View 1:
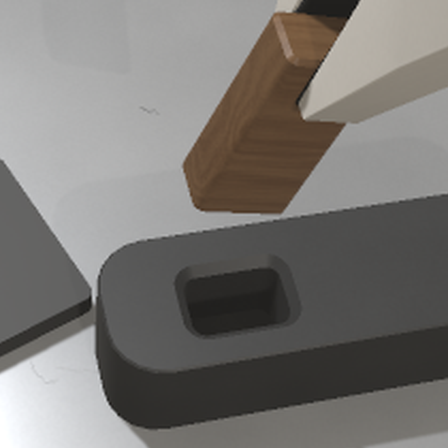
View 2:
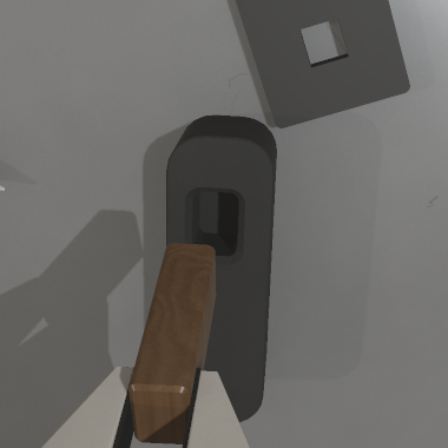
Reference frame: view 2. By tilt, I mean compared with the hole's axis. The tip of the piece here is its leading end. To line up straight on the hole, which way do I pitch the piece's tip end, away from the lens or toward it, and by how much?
Away from the lens, 17°
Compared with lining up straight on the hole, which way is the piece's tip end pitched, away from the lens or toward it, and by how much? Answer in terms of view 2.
Toward the lens, 17°
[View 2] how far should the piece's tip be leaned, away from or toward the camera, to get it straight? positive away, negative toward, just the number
+17°
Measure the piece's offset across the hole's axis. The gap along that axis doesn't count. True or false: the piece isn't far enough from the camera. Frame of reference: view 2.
True
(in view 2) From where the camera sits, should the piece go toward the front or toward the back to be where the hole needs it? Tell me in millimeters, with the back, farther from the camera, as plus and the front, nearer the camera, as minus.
+4.6 mm
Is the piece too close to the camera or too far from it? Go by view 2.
Too close
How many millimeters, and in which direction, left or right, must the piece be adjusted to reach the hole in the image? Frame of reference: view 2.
2.2 mm, right
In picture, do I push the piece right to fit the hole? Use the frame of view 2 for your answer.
Yes
